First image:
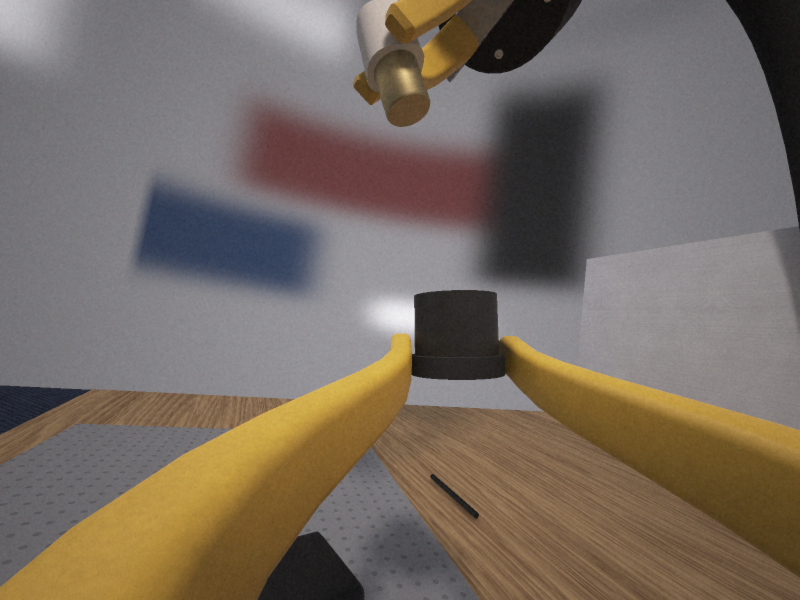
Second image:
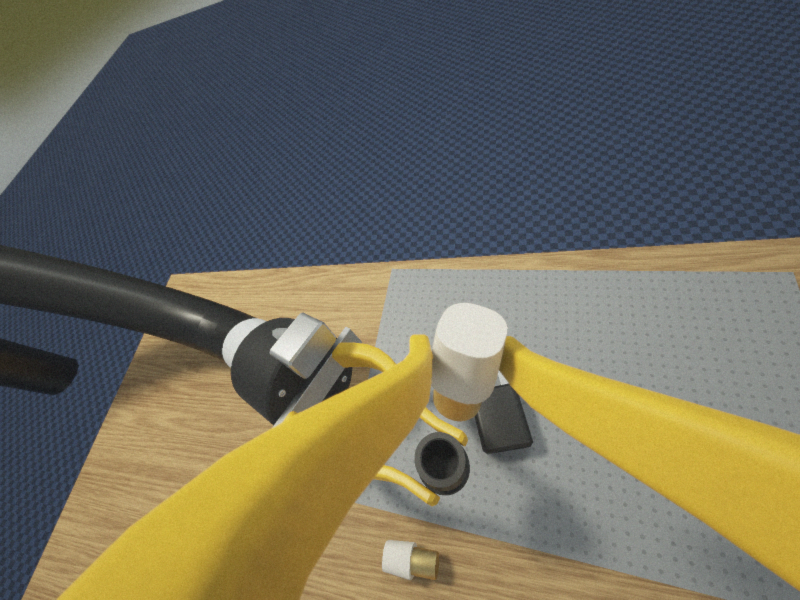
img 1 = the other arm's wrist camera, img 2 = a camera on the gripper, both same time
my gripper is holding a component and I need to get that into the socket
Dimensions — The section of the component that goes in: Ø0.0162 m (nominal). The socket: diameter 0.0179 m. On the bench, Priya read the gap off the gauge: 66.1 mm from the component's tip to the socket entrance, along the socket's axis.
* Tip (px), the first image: (409, 111)
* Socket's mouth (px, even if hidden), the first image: (454, 295)
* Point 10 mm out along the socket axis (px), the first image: (453, 263)
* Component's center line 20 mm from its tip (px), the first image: (393, 63)
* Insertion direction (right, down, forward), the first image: [0.01, 0.99, -0.10]
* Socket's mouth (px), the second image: (439, 458)
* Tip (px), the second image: (456, 399)
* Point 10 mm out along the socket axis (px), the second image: (437, 454)
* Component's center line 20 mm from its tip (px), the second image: (463, 365)
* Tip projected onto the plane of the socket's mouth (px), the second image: (464, 441)
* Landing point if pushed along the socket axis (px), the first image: (411, 298)
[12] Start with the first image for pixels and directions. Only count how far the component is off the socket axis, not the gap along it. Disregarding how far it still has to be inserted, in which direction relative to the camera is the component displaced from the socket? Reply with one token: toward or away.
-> away
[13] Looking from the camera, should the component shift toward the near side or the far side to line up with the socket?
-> Near side
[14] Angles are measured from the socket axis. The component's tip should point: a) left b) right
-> a
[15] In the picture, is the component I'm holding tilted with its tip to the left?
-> No
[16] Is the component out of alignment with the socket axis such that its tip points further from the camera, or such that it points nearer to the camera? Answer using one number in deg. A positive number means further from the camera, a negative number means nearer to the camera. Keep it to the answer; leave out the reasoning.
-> -1
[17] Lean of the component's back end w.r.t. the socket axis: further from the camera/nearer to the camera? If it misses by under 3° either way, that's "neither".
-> neither
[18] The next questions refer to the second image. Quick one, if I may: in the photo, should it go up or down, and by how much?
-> Down, 7.4 mm
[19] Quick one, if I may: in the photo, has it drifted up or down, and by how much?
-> Up, 7.4 mm
